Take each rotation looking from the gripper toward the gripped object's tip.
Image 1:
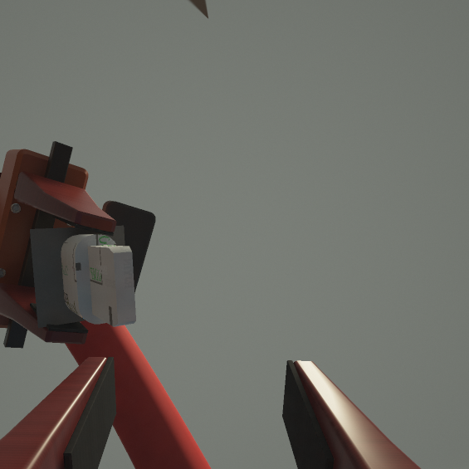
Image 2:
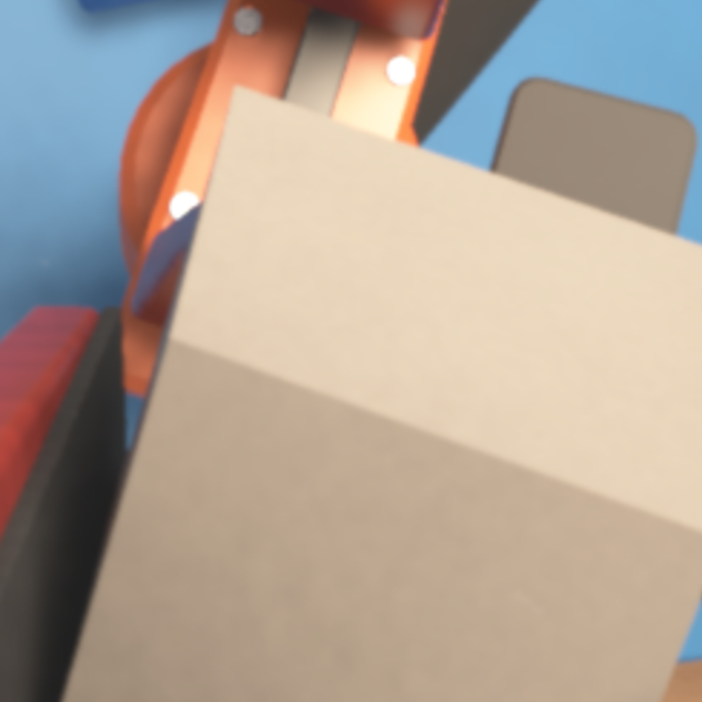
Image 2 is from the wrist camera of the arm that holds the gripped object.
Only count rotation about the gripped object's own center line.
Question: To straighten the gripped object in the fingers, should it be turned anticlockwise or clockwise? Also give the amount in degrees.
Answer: Anticlockwise, 16 degrees
